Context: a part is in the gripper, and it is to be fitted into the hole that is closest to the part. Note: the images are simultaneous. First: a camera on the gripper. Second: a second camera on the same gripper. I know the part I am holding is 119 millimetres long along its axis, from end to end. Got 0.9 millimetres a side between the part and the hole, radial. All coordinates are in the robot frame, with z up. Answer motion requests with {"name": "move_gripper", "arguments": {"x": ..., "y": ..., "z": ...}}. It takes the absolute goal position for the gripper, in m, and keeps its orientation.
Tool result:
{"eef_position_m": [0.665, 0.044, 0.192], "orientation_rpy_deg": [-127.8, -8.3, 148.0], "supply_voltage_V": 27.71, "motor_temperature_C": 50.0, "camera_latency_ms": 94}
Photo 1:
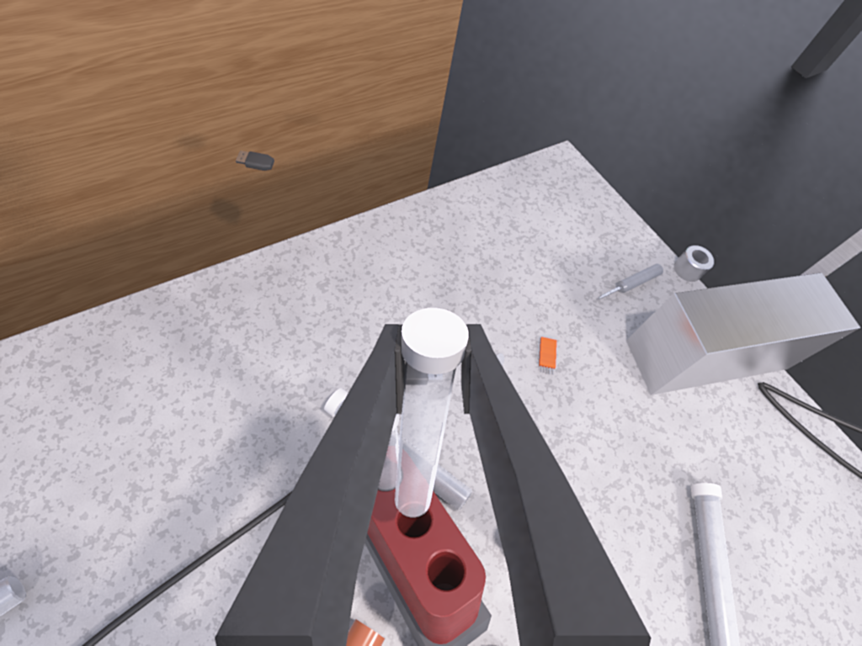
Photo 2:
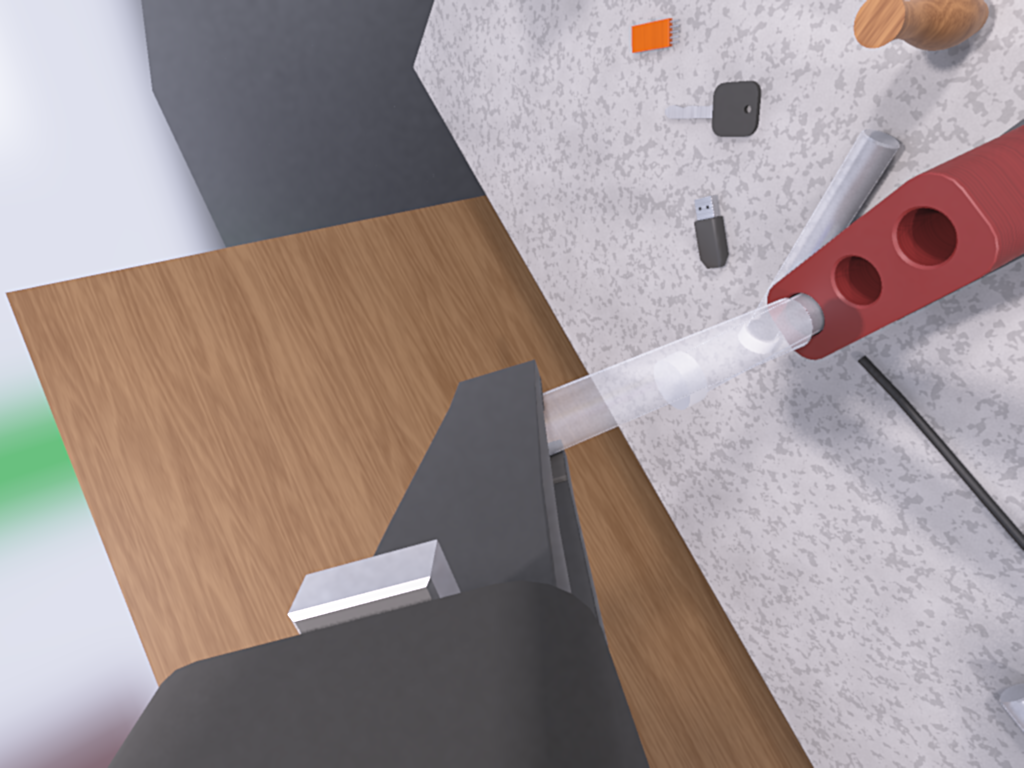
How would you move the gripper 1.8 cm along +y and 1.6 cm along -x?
{"name": "move_gripper", "arguments": {"x": 0.649, "y": 0.062, "z": 0.192}}
